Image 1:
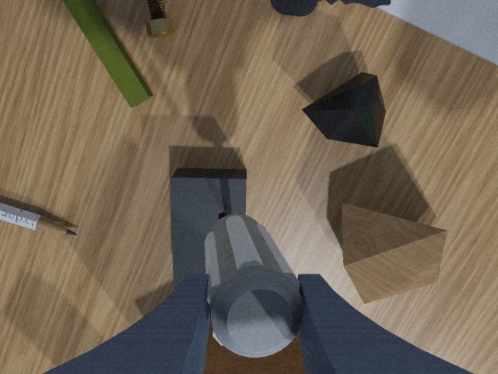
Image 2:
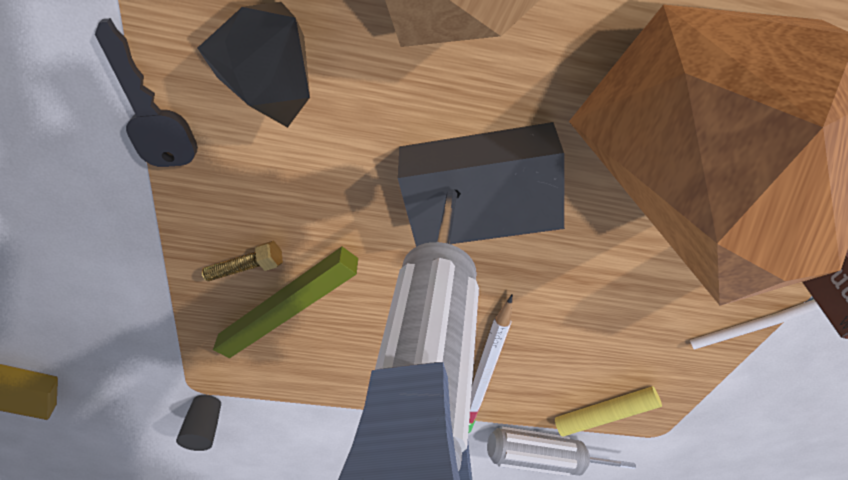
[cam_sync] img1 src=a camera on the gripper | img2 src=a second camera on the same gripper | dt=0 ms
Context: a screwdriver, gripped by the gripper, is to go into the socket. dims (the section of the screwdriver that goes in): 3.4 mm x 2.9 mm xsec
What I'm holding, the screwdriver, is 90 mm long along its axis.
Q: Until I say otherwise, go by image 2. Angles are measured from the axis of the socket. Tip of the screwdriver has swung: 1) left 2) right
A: 2
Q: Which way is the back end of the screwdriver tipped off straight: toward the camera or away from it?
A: The back end is tipped toward the camera.
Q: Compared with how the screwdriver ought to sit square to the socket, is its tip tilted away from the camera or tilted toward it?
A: Away from the camera
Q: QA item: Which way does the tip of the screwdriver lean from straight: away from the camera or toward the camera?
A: The tip leans 6° away from the camera.
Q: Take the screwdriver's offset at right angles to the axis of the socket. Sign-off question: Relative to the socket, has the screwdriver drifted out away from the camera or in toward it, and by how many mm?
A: In toward the camera, 2.4 mm
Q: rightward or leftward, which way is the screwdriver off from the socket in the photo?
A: leftward
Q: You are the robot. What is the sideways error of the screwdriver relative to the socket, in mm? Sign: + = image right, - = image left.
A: -0.8 mm
